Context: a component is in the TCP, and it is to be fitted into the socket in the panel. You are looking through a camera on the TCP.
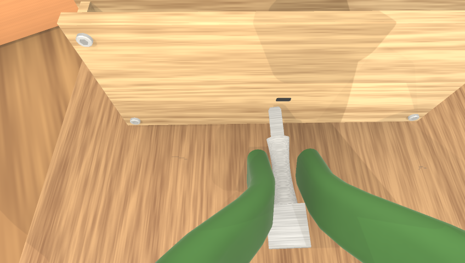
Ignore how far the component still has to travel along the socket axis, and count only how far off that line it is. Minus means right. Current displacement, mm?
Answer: 4.1 mm
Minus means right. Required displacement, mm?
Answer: -4.1 mm
